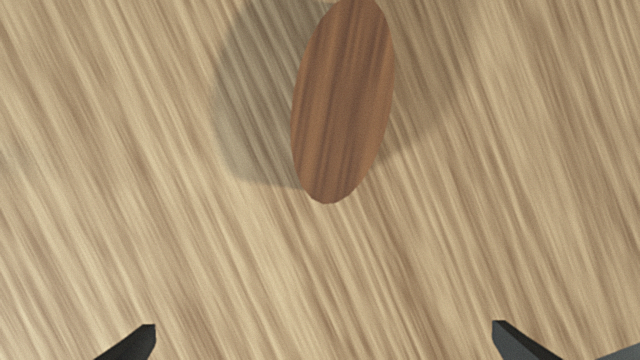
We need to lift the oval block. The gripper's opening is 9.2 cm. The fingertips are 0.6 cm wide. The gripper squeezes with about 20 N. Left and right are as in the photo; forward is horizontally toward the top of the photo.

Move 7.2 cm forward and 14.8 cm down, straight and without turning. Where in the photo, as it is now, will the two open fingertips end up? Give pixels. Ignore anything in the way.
(239, 90) and (405, 88)

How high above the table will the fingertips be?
-0.8 cm

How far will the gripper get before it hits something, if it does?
About 15.5 cm

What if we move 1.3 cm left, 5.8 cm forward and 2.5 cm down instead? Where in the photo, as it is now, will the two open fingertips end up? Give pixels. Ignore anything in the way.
(133, 118) and (432, 114)

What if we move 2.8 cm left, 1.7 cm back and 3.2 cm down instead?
(108, 338) and (374, 335)

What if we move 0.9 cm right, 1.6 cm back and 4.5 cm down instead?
(221, 320) and (470, 317)
